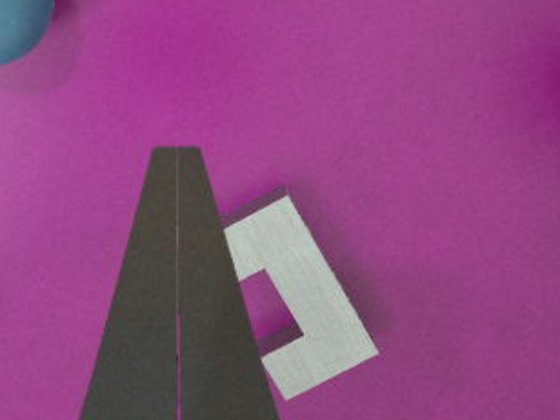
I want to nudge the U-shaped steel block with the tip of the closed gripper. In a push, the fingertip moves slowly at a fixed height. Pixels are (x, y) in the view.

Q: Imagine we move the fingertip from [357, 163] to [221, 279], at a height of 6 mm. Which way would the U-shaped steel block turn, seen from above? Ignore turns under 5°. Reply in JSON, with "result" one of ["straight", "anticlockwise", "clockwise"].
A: {"result": "anticlockwise"}
